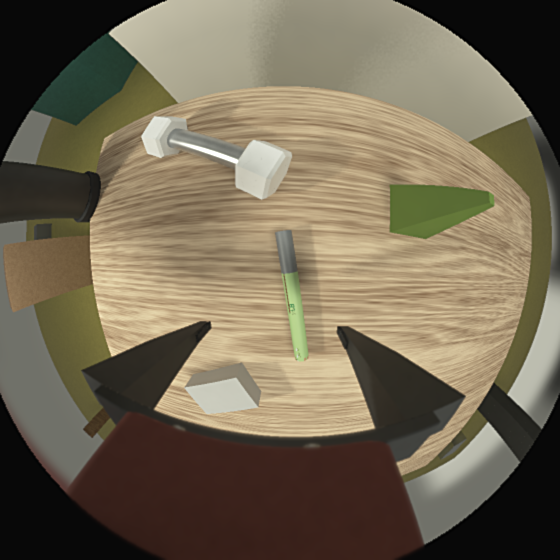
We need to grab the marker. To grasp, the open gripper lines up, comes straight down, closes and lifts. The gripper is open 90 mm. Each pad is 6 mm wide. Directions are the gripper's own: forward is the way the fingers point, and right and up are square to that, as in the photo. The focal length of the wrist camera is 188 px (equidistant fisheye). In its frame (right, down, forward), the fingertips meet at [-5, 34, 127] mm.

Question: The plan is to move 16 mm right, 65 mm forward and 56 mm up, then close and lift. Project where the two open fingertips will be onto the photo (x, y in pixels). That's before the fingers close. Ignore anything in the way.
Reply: [248, 244] and [340, 246]

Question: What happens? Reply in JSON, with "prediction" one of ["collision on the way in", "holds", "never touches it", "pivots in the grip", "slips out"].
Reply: {"prediction": "holds"}
